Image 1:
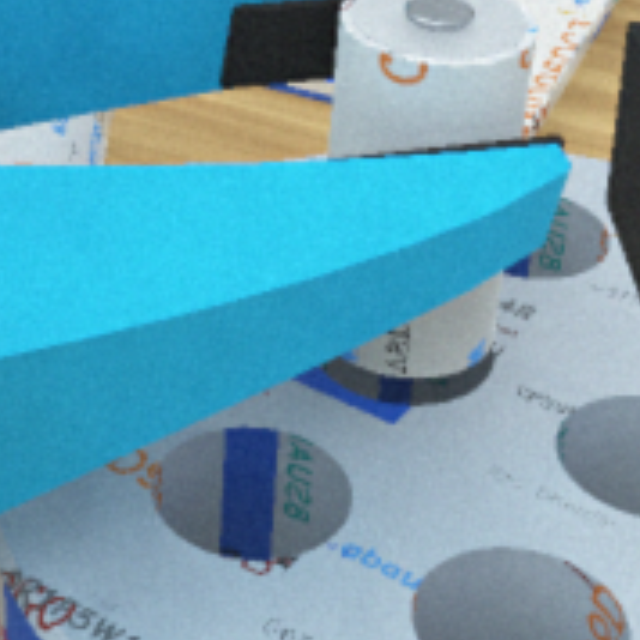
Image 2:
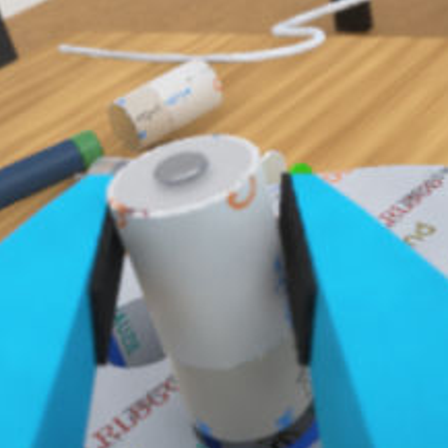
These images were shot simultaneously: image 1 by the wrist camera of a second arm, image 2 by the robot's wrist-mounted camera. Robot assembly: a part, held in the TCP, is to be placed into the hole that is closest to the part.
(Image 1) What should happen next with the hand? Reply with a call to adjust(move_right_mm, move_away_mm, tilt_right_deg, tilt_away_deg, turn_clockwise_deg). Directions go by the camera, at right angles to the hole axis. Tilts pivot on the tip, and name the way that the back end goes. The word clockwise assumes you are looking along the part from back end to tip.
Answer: adjust(0.2, 0.1, -1, 0, 0)

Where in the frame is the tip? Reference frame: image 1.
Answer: (403, 325)

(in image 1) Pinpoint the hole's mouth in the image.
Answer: (402, 348)

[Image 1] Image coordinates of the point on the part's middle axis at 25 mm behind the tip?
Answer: (420, 177)

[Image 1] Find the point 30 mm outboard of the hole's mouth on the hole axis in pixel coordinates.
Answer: (420, 173)

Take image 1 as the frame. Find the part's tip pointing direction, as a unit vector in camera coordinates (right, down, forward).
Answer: [-0.03, 0.87, 0.49]

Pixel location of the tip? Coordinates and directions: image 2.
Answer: (249, 390)

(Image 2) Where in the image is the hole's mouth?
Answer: (254, 404)

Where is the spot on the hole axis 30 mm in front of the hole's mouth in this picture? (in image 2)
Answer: (217, 287)

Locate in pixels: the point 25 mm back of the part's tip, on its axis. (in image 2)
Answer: (218, 290)

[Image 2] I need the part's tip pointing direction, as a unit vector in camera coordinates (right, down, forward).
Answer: [0.25, 0.84, 0.48]

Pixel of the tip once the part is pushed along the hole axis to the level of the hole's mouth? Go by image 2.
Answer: (254, 405)

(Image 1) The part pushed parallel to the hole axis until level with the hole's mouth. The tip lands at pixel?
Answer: (401, 349)
